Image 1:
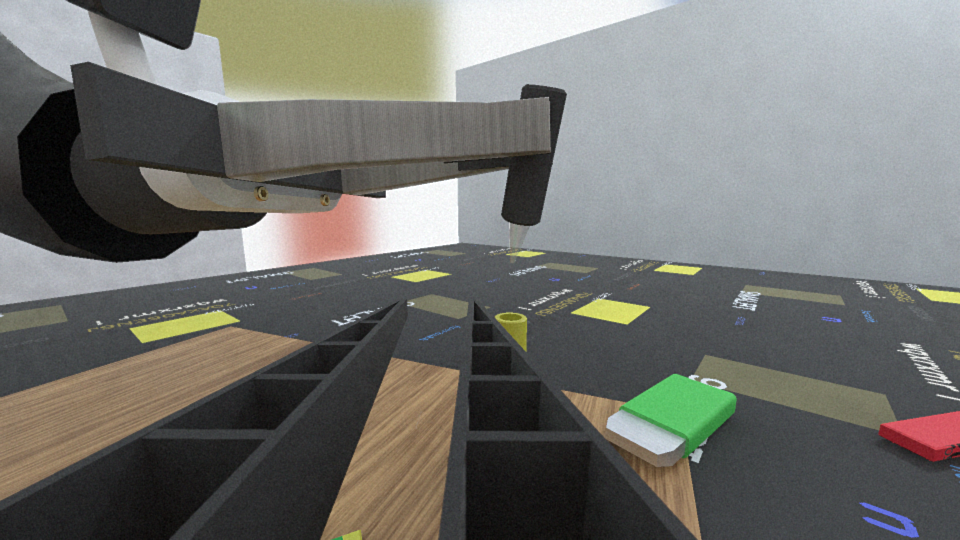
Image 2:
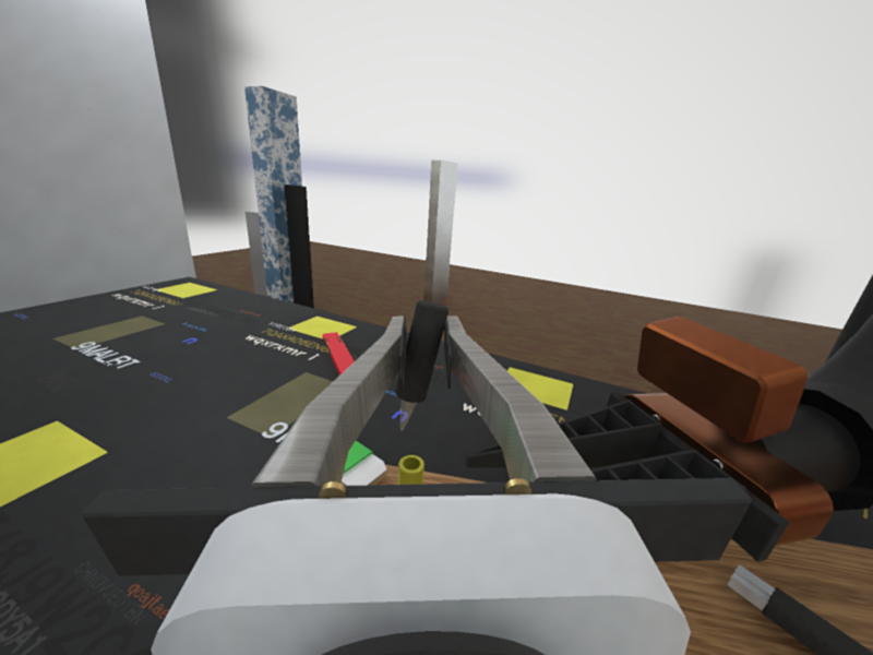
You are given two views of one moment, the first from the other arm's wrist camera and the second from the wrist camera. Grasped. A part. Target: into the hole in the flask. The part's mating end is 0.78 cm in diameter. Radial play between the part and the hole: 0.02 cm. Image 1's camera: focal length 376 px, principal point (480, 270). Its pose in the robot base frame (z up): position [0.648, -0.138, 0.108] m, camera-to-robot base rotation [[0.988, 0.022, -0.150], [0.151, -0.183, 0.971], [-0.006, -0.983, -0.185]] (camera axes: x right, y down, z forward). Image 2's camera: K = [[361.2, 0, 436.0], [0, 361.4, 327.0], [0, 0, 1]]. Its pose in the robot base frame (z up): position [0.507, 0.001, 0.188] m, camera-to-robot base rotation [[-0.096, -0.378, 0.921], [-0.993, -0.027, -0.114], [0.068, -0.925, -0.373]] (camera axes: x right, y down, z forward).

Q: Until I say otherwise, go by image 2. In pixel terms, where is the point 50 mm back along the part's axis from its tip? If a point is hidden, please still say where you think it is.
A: (428, 321)
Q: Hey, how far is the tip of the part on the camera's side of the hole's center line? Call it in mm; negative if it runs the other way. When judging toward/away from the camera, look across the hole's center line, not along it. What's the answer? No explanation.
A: 0.2
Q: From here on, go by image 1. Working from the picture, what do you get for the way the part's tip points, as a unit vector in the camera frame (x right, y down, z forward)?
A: [-0.14, 0.91, 0.40]
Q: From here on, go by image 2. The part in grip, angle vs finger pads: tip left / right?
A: left
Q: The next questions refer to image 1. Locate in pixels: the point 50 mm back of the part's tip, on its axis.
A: (539, 114)
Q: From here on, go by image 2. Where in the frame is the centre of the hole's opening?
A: (411, 463)
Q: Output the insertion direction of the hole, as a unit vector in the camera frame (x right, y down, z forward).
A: [-0.07, 0.93, 0.37]
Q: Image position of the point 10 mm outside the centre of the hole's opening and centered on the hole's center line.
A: (412, 446)
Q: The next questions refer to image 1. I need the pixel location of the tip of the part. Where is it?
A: (512, 262)
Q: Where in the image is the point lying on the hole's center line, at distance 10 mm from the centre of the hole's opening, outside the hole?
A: (510, 290)
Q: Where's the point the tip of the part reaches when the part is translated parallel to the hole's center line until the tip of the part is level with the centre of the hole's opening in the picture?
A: (511, 312)
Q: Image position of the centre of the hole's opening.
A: (510, 317)
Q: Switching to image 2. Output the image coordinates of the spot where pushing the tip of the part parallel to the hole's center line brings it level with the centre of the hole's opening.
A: (400, 463)
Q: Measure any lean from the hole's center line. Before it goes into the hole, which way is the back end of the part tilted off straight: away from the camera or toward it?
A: The back end is tilted 11° away from the camera.
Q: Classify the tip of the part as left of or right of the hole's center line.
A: left
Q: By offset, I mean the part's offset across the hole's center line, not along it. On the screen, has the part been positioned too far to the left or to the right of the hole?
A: It has been positioned too far to the left.
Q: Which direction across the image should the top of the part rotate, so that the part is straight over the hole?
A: Left
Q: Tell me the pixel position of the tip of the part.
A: (401, 429)
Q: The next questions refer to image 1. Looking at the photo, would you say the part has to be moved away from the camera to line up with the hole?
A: No
